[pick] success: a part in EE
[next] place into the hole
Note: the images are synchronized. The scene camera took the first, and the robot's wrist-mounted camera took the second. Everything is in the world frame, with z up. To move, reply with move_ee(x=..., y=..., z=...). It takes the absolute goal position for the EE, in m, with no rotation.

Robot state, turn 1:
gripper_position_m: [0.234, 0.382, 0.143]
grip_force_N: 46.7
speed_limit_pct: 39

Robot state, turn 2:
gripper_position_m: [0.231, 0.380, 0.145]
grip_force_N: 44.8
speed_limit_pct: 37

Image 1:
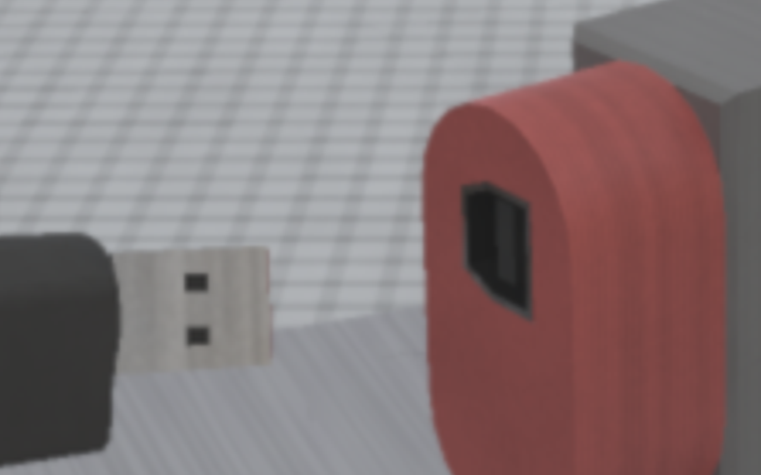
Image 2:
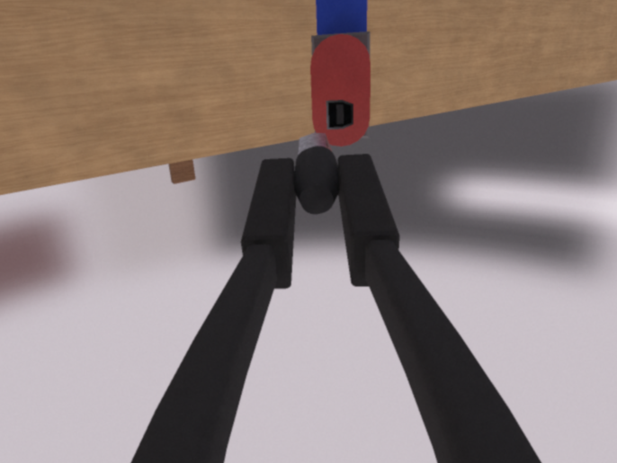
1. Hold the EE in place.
move_ee(x=0.231, y=0.380, z=0.145)
